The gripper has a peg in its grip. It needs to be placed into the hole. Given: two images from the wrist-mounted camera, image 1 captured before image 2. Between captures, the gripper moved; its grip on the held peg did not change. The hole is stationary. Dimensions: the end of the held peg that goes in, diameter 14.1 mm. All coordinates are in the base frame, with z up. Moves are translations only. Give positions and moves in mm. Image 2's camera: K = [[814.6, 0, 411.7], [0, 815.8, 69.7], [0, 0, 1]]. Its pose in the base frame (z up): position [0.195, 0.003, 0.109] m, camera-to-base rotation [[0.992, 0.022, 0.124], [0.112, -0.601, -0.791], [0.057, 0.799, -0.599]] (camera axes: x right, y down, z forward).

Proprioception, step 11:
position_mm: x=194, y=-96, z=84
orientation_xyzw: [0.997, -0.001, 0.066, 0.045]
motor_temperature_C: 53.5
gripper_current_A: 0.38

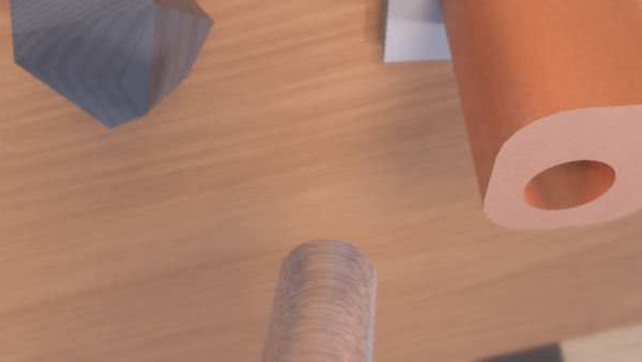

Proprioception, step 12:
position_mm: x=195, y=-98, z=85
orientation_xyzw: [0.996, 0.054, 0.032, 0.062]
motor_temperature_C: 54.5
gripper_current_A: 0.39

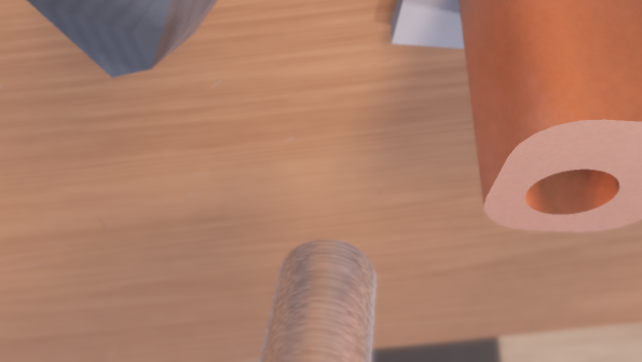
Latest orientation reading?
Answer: [0.996, 0.054, 0.032, 0.062]
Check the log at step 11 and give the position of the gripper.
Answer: x=194, y=-96, z=84
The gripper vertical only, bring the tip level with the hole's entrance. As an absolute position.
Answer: x=195, y=-98, z=74
